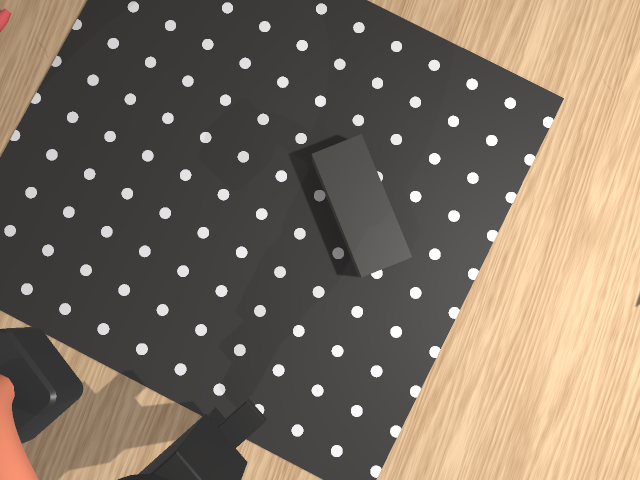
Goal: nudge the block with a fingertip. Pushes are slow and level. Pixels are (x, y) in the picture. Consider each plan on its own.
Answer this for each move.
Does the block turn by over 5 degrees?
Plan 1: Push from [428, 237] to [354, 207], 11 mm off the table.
Yes
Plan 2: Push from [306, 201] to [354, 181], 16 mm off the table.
Yes
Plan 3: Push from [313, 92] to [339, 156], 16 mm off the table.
No
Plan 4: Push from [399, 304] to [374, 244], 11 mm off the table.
No
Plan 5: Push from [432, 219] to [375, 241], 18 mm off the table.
Yes
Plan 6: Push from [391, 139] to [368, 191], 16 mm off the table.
Yes
